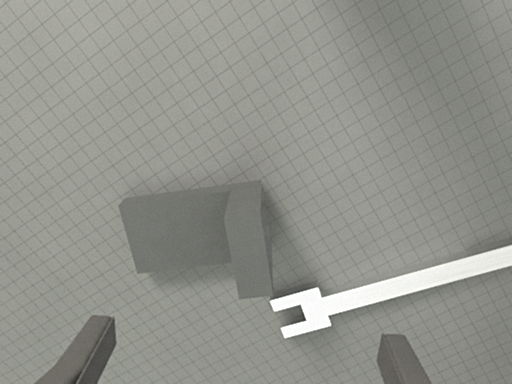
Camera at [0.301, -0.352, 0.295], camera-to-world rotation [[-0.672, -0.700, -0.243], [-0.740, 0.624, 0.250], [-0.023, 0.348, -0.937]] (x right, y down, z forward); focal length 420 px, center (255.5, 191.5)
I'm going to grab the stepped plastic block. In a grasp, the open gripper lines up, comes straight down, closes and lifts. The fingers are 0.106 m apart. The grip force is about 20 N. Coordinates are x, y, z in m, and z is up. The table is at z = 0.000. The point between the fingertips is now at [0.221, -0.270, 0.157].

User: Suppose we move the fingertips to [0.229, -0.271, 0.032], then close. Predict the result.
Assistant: It's held firmly, and lifts cleanly.

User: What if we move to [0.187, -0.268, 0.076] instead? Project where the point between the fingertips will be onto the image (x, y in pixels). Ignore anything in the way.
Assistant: [287, 283]

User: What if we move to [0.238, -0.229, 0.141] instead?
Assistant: [156, 340]

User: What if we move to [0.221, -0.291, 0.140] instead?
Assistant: [284, 286]

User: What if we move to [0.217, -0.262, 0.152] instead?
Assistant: [239, 346]

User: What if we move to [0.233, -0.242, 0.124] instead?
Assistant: [189, 307]

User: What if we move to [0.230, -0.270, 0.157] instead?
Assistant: [232, 324]

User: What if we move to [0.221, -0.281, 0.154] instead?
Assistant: [266, 320]
